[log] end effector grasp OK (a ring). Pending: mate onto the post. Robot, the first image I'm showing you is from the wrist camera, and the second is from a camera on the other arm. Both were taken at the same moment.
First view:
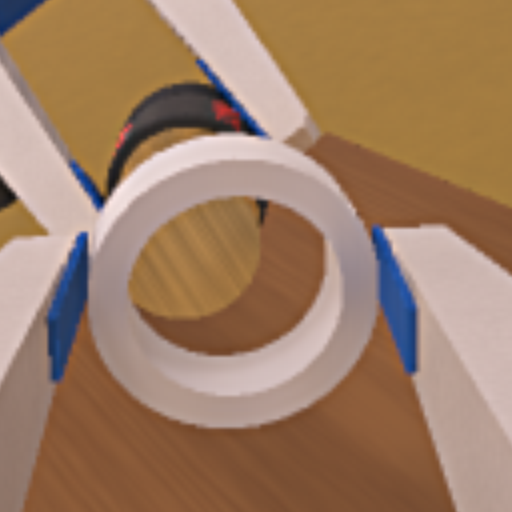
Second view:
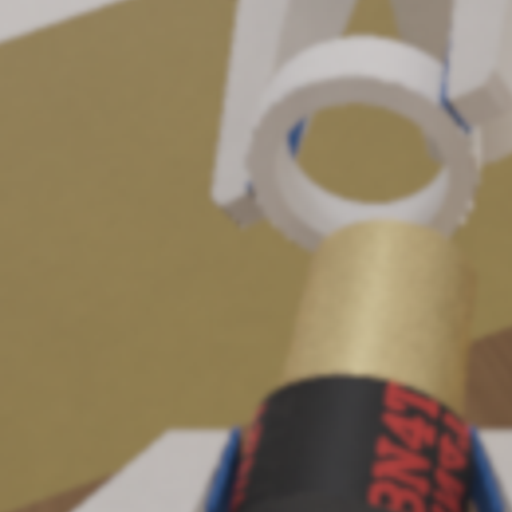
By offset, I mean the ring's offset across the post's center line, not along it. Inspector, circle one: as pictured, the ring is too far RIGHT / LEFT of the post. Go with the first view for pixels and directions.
Right
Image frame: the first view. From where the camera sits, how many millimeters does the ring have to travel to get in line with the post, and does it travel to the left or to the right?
6 mm, to the left
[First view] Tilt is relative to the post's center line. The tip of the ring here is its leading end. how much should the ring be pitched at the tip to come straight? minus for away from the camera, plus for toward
-4°
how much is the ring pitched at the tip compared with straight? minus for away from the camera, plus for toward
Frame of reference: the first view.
+4°
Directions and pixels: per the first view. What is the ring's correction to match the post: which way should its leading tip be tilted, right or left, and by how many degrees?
Right, 6 degrees
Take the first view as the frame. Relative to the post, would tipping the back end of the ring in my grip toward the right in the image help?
No
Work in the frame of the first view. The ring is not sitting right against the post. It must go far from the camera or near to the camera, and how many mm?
Far from the camera, by 4 mm.
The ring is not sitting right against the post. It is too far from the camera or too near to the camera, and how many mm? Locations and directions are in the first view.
Too near to the camera, by 4 mm.
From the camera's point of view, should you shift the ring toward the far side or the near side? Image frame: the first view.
The far side
